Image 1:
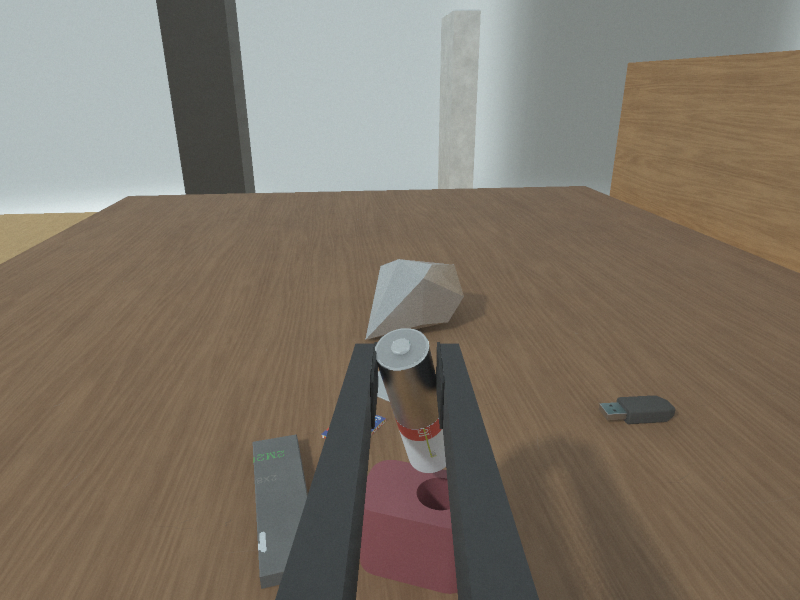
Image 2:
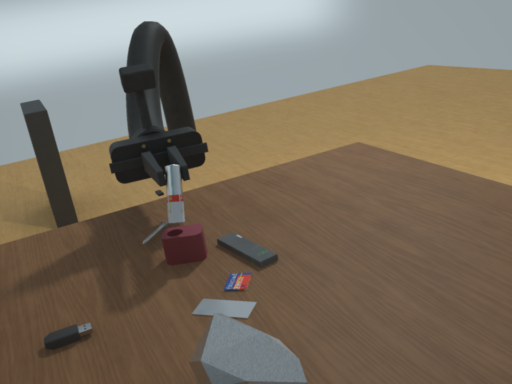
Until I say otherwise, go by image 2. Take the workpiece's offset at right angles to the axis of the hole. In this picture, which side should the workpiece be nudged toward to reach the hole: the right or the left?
It should be nudged toward the left.
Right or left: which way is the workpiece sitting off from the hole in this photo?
right
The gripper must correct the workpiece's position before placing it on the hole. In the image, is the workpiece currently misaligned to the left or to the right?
To the right
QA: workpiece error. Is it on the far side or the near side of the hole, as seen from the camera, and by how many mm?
Near side, 7 mm
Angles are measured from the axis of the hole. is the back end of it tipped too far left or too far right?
right
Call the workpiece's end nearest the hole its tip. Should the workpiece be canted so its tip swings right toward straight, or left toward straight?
Right
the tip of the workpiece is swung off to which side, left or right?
left
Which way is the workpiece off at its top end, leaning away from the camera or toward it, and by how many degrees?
Away from the camera, 22.2°
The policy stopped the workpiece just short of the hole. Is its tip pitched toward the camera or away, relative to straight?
Its tip is pitched toward the camera.
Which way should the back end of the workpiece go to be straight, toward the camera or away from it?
Toward the camera, by 22.2°.
